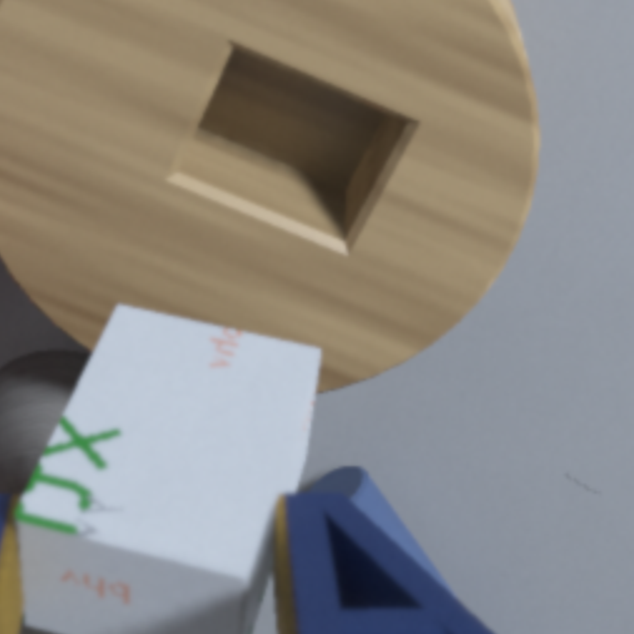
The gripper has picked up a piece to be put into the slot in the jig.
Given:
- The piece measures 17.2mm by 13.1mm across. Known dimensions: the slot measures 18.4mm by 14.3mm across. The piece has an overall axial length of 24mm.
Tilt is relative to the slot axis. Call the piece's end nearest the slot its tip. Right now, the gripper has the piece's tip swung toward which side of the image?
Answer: Right
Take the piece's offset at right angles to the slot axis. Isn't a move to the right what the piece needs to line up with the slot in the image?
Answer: Yes
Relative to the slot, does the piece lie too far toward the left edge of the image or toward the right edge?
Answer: It lies too far toward the left edge.
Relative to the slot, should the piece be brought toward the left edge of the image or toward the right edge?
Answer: It should be brought toward the right edge.
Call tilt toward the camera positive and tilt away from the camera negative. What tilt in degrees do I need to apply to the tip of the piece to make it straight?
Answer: -11°
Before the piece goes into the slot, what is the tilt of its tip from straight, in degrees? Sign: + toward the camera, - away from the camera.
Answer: +11°
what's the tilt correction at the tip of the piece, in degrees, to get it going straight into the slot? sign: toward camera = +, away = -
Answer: -11°
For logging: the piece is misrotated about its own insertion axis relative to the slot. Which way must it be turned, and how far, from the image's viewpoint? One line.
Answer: clockwise 18 degrees
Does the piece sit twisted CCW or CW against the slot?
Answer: It sits twisted 18° CCW.
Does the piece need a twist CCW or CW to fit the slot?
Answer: It needs an 18° twist CW.
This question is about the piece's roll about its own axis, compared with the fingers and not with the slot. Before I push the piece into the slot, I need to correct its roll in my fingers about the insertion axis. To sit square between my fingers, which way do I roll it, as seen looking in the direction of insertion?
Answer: Counterclockwise
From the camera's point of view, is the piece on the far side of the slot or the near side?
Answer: The far side
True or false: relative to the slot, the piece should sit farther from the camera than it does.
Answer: False
